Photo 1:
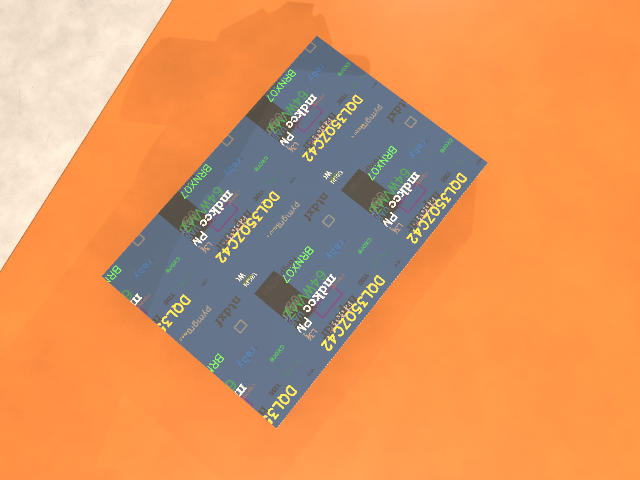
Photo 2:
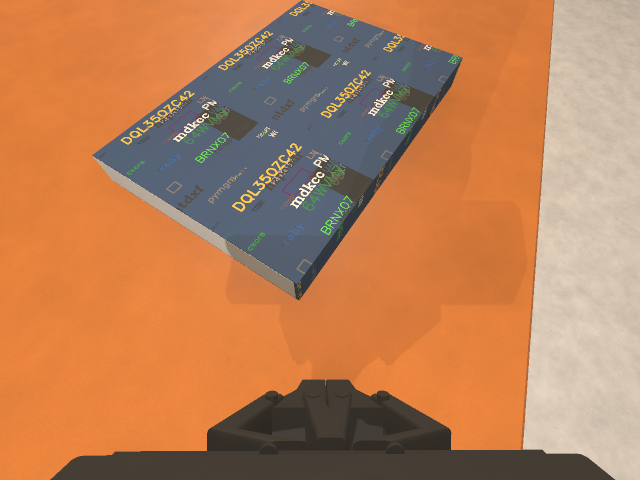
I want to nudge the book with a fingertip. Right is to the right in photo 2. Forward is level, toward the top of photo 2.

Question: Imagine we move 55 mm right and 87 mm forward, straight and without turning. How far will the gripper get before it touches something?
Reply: All the way

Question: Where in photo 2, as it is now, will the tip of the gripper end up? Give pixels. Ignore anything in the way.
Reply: (422, 223)

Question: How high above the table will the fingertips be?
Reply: 13 mm

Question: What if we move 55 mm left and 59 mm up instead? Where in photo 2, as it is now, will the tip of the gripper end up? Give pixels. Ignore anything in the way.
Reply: (122, 381)

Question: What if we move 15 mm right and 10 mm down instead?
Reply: (358, 399)

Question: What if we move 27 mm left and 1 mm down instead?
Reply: (262, 397)
